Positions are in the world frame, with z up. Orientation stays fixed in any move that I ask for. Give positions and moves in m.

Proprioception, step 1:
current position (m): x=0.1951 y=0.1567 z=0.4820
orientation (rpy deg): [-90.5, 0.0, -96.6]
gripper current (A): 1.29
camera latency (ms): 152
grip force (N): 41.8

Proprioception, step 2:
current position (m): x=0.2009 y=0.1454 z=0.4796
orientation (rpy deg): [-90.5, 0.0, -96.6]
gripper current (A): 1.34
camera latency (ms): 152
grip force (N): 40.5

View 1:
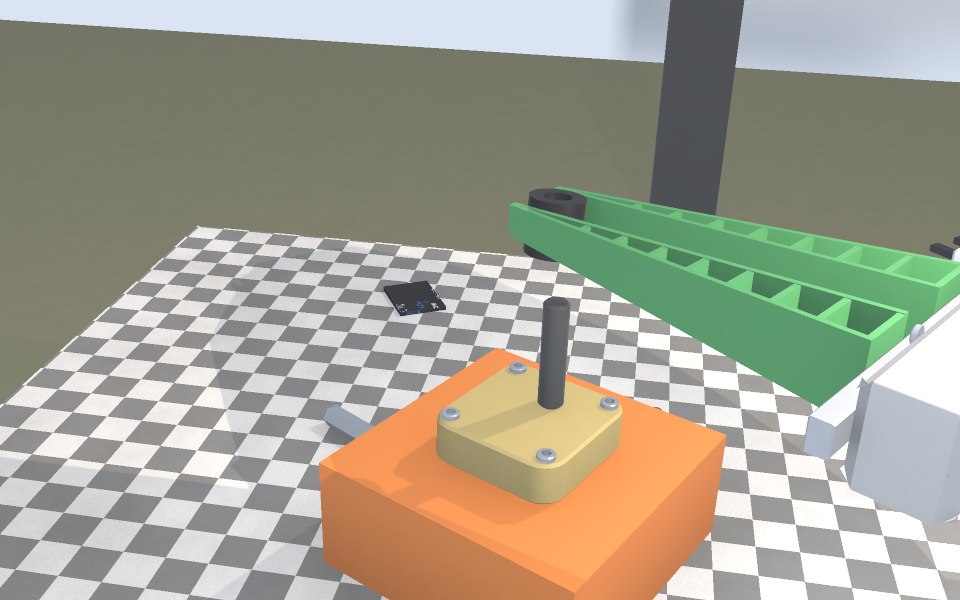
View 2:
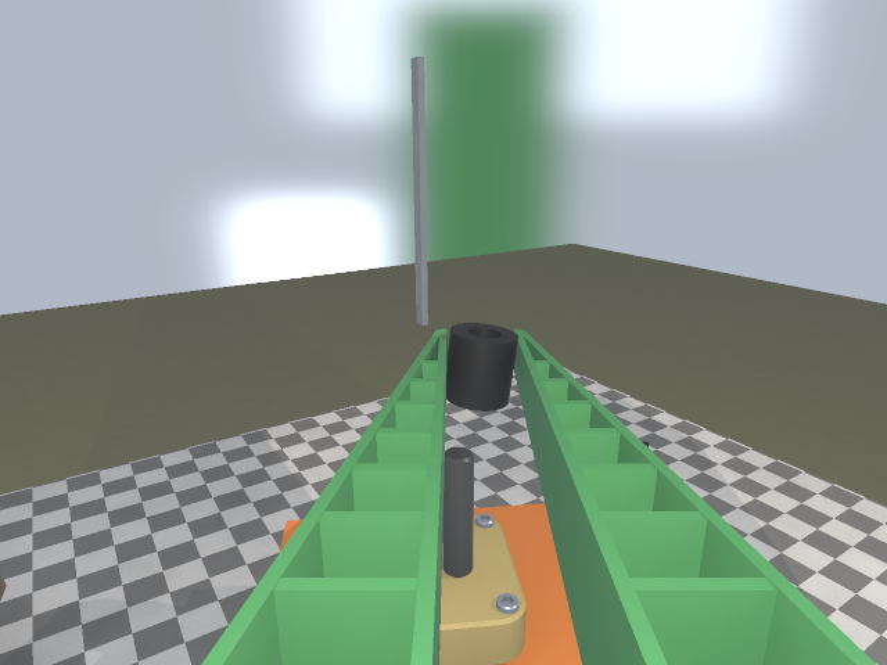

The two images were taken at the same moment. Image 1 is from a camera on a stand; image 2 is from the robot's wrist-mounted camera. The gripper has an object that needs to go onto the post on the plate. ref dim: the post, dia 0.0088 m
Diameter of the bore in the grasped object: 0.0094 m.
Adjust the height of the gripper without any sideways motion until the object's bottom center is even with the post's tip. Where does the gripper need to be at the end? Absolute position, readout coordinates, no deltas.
x=0.2009 y=0.1454 z=0.4666
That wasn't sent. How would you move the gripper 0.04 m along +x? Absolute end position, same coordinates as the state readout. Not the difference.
x=0.2409 y=0.1454 z=0.4796
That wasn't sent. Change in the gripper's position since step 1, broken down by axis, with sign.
x=0.0058 y=-0.0113 z=-0.0024
